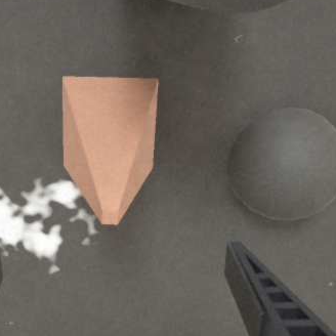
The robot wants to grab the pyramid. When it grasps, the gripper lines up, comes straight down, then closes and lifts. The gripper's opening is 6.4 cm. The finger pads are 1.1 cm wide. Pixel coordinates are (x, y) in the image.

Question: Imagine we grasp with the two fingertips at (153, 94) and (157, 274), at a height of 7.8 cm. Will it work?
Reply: No.
